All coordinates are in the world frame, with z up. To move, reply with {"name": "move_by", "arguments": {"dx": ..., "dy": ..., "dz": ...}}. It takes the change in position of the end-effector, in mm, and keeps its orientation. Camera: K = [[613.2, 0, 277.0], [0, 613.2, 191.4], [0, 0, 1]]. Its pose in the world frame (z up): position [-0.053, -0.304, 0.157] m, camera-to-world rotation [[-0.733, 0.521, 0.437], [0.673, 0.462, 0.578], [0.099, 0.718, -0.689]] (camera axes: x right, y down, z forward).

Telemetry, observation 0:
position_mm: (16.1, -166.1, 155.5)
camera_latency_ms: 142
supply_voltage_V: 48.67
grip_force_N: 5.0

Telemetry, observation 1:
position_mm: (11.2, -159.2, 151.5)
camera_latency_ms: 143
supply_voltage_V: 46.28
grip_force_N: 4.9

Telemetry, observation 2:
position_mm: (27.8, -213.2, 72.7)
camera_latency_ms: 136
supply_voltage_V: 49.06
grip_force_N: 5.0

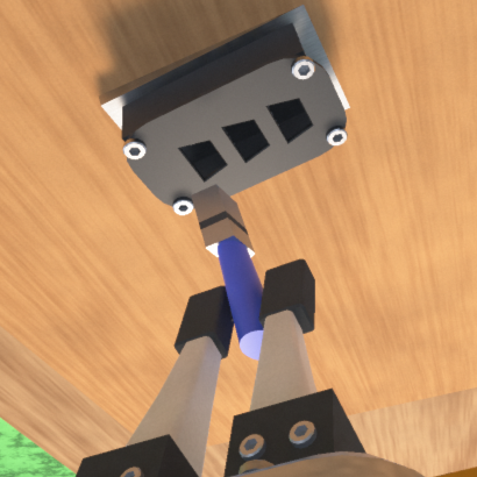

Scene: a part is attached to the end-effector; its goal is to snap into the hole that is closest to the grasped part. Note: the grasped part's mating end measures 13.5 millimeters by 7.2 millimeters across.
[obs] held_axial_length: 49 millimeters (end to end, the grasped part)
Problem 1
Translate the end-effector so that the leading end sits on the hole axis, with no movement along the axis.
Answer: {"name": "move_by", "arguments": {"dx": 2.9, "dy": 1.2, "dz": 0.2}}
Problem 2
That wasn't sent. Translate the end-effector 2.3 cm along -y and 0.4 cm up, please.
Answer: {"name": "move_by", "arguments": {"dx": 0.0, "dy": -23.0, "dz": 4.0}}
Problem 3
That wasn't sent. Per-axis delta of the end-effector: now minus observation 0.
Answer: (11.7, -47.1, -82.8)
